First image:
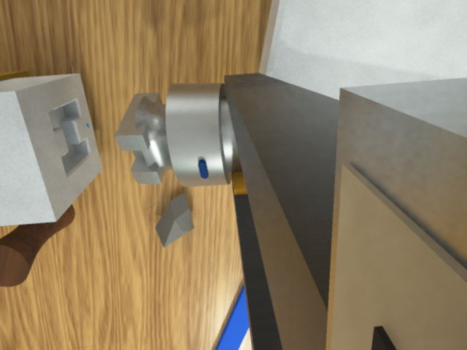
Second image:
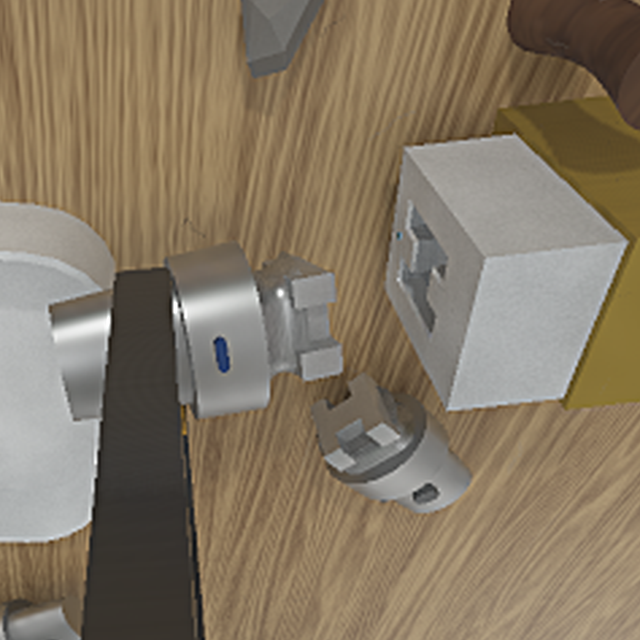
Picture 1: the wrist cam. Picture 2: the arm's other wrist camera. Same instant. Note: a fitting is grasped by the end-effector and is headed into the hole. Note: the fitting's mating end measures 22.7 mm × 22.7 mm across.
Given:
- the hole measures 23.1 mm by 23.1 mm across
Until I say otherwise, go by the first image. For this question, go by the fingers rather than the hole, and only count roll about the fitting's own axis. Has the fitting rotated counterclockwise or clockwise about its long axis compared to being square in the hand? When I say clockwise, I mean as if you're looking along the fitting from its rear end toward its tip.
Counterclockwise
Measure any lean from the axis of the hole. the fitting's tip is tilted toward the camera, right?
no
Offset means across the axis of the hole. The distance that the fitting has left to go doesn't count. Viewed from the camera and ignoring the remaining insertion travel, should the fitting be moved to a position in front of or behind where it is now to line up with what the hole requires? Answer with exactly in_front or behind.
behind
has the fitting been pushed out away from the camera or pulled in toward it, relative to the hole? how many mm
pulled in toward the camera, 10.3 mm
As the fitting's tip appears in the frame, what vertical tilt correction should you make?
Tip tilted down
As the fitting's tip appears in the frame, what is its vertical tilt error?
Tip tilted up
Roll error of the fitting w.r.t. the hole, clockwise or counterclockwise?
Counterclockwise
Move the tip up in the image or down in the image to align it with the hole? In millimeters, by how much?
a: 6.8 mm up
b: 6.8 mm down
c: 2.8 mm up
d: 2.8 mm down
c
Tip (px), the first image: [134, 139]
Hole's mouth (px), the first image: [72, 135]
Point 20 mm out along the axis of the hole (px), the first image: [124, 132]
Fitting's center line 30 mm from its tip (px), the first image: [218, 136]
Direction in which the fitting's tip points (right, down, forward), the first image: [-0.99, 0.02, 0.11]
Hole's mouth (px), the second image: [420, 270]
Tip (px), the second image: [320, 310]
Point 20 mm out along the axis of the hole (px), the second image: [337, 279]
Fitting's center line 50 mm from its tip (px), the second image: [106, 354]
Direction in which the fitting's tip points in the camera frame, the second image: [0.98, -0.20, 0.09]
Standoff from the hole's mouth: 26.5 mm
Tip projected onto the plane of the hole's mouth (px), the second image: [436, 297]
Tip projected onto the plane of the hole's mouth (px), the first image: [60, 144]
